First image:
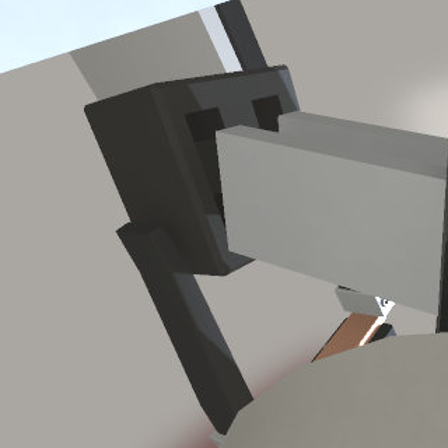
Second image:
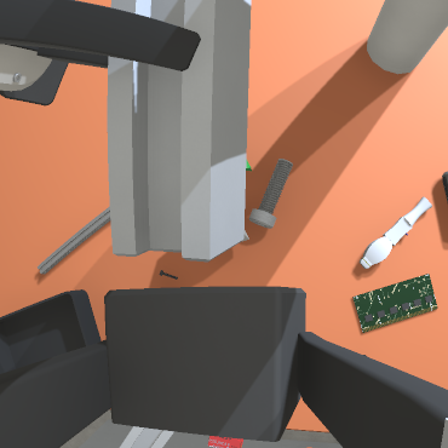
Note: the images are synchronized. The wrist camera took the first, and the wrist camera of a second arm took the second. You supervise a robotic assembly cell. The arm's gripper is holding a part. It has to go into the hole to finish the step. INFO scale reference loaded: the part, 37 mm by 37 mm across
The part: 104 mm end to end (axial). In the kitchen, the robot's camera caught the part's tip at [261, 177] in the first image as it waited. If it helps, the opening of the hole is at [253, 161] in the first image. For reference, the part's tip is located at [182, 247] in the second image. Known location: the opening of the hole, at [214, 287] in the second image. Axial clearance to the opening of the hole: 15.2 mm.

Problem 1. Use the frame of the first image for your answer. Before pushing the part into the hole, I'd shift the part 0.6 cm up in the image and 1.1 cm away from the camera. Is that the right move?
Not yet. Tilt the part's tail end 16.0° up in the image and 9.7° towards the camera, pivoting on its leading end. Then make that move, and guide it straight in.
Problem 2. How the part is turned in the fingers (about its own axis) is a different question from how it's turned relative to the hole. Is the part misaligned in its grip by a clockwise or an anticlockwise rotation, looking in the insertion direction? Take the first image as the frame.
Clockwise
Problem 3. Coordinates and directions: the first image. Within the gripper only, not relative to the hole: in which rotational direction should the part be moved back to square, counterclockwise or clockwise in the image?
Counterclockwise
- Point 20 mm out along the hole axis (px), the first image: [292, 155]
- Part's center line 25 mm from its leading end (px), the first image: [326, 193]
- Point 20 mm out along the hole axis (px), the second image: [213, 234]
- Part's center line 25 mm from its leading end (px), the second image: [181, 181]
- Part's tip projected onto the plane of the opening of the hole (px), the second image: [182, 288]
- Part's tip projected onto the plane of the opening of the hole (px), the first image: [231, 180]
